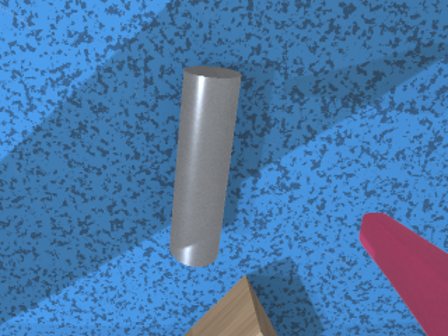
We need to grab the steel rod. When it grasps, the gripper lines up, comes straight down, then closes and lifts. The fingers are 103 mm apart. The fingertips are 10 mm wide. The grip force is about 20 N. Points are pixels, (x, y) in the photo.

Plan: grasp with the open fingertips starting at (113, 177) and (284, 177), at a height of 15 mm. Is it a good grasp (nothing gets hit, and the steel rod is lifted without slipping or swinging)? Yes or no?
Yes
